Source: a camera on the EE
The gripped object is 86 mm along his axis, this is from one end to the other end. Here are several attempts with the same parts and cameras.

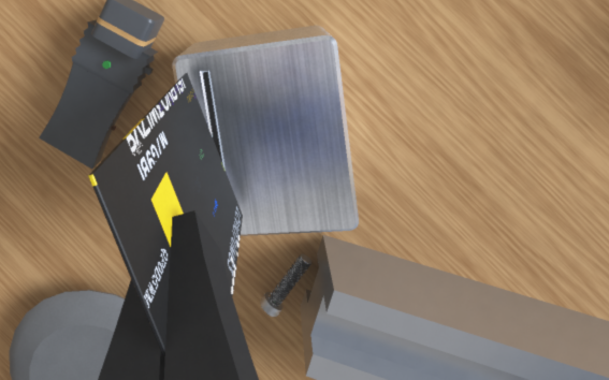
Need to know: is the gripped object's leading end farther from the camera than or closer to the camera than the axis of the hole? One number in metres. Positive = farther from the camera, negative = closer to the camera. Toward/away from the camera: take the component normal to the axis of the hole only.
-0.002

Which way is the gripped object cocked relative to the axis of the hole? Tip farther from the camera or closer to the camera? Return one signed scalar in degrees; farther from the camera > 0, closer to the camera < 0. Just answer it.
0

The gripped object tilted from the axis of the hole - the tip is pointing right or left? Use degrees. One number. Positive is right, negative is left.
0
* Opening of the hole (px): (217, 148)

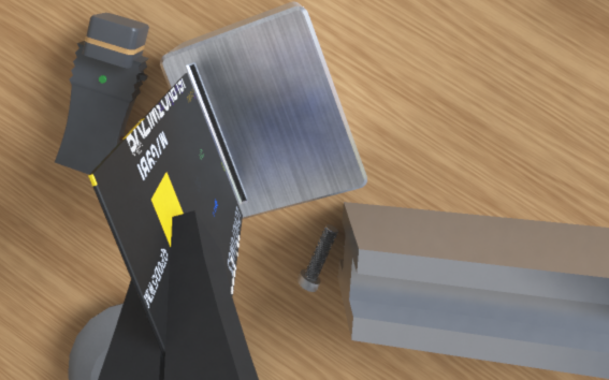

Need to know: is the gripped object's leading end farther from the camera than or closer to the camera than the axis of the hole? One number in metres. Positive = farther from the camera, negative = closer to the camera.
0.000

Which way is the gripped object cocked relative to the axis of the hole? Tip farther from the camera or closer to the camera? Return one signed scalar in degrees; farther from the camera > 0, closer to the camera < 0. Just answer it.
0

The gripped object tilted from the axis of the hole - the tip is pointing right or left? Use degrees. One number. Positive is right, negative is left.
0
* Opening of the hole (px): (218, 134)

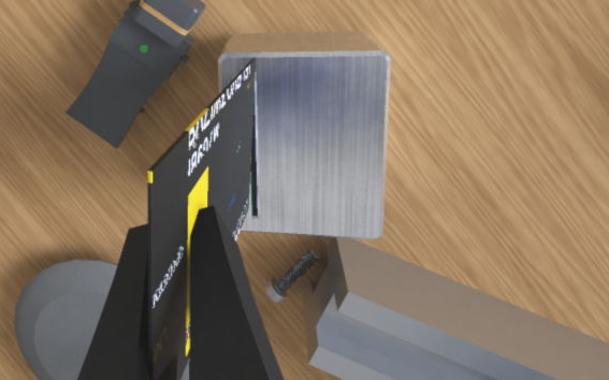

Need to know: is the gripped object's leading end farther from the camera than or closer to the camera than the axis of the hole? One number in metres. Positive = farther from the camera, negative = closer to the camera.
-0.008

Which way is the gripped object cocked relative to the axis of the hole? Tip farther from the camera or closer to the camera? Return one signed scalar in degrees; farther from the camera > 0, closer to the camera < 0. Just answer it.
+1

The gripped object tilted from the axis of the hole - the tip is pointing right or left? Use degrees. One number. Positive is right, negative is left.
+9
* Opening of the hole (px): (253, 148)

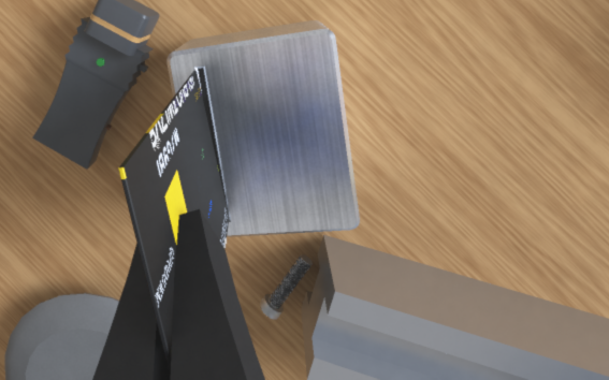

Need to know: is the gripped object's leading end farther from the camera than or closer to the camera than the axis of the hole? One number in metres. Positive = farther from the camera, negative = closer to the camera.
0.000

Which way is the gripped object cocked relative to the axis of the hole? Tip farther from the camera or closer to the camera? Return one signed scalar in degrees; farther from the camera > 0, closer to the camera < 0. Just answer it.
+1

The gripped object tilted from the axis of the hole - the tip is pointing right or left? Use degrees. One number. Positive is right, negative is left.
-1
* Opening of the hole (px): (213, 146)

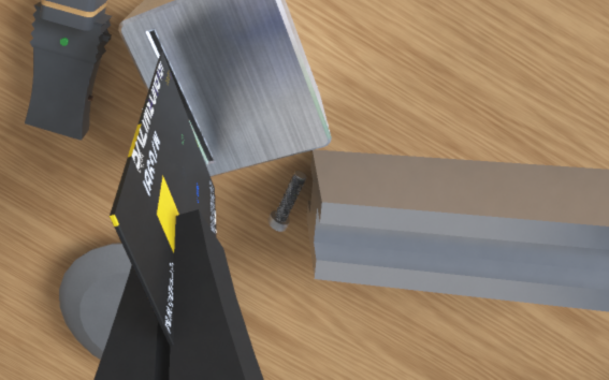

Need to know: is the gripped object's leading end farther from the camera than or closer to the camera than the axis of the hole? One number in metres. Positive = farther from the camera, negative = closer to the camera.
+0.002

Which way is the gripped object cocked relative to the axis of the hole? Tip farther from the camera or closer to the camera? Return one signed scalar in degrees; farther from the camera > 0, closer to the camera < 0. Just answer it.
+5

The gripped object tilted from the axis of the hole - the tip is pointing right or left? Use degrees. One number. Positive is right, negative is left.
-6
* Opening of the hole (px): (182, 99)

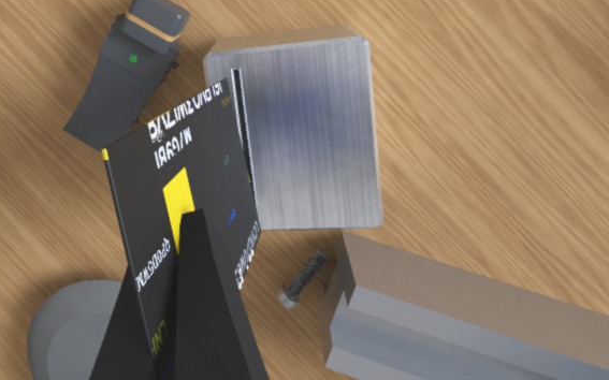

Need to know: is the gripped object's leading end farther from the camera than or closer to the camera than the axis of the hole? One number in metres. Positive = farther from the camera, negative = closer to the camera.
0.000

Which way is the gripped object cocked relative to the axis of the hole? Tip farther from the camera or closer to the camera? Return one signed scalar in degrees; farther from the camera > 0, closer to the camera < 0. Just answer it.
+4

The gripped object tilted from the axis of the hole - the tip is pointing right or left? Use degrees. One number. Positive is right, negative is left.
+9
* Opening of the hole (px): (245, 144)

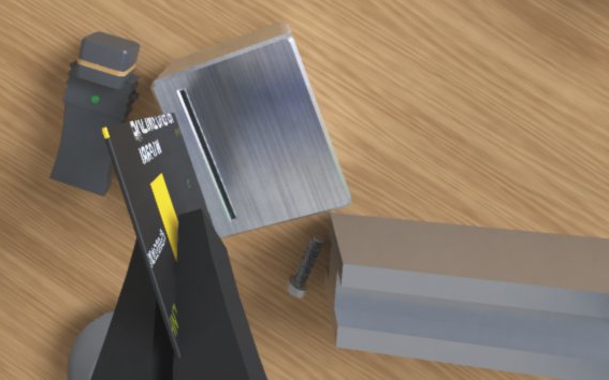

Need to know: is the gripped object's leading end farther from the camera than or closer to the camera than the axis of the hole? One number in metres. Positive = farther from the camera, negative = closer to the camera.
+0.004

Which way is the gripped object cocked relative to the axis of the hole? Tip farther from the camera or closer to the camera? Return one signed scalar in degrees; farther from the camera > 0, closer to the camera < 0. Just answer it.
+17
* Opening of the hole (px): (208, 156)

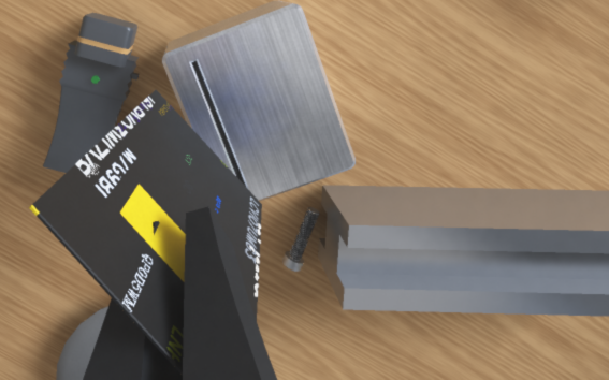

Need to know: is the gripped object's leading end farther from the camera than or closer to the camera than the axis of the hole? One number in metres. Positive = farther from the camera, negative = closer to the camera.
0.000

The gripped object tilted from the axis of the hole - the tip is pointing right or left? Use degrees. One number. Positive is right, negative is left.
+10
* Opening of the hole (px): (219, 127)
